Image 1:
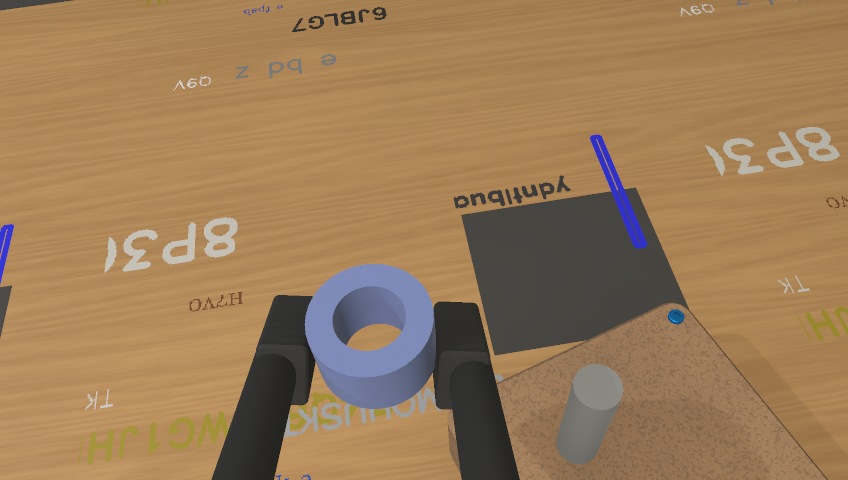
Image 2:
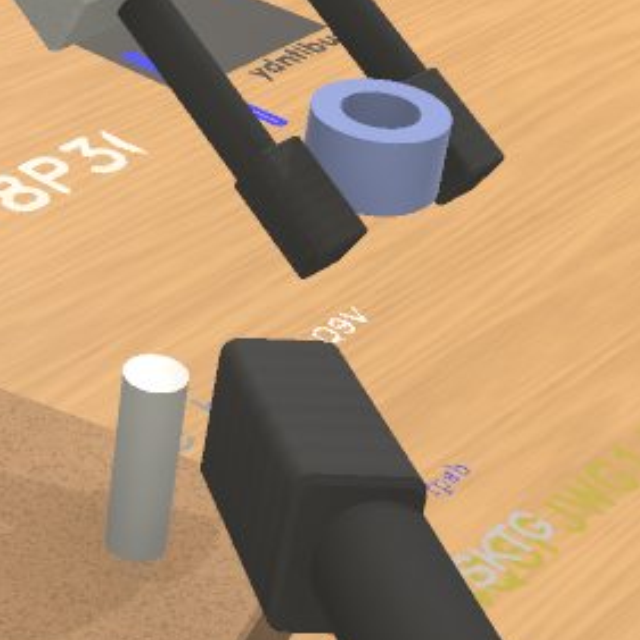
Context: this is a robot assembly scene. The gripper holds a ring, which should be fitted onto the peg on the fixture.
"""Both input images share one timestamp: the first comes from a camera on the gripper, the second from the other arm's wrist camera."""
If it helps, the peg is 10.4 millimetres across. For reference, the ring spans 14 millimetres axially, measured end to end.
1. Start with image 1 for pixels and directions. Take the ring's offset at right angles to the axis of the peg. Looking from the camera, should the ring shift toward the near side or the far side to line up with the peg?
Far side
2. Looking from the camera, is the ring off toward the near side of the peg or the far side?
Near side
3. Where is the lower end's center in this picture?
(377, 353)
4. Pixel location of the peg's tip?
(598, 386)
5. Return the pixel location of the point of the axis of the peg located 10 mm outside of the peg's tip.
(605, 365)
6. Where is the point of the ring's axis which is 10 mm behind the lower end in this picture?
(371, 327)
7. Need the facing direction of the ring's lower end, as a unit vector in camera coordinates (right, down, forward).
[0.05, 0.57, 0.82]
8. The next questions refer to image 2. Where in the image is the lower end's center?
(367, 182)
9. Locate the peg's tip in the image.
(156, 373)
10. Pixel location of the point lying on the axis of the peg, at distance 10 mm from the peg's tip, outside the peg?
(162, 321)
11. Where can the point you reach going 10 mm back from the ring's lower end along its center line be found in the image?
(377, 129)
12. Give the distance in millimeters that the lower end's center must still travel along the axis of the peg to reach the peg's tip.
21.0 mm
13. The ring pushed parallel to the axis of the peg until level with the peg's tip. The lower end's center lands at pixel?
(348, 288)
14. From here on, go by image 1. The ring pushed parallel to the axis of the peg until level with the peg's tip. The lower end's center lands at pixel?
(388, 398)
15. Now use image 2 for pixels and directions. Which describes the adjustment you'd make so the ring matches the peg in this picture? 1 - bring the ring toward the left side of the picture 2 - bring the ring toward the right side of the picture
1
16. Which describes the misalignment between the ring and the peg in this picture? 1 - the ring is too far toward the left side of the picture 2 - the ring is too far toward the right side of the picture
2
